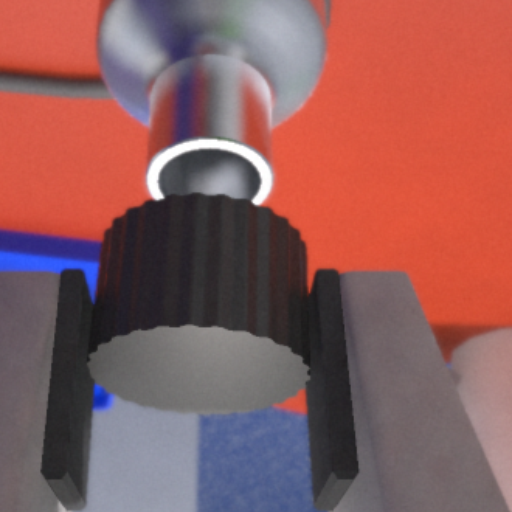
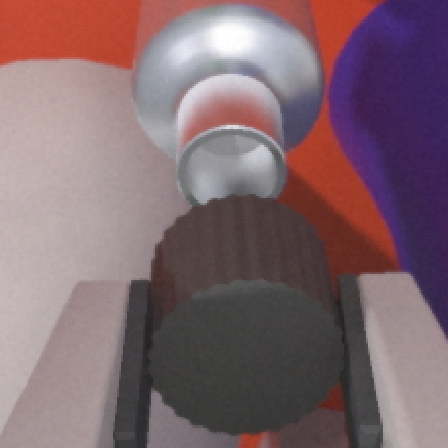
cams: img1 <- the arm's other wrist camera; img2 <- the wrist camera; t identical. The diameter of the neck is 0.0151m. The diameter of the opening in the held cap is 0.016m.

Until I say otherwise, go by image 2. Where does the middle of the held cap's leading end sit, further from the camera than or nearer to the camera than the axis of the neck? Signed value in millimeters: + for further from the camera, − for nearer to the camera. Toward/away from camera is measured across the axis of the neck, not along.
4
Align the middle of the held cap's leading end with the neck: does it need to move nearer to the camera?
yes
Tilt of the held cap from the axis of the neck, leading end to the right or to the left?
left
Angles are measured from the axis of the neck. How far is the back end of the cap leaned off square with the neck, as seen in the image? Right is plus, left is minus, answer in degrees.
2°
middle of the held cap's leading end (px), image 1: [203, 256]
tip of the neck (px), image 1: [209, 183]
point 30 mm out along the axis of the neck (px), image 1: [206, 423]
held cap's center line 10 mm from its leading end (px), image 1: [199, 341]
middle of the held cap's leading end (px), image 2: [239, 268]
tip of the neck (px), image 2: [231, 174]
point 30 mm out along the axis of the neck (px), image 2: [239, 360]
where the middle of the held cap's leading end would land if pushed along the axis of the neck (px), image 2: [236, 198]
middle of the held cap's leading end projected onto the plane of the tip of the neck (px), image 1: [205, 160]
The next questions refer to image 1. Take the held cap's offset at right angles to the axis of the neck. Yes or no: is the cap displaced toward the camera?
Yes
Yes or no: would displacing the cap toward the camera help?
No
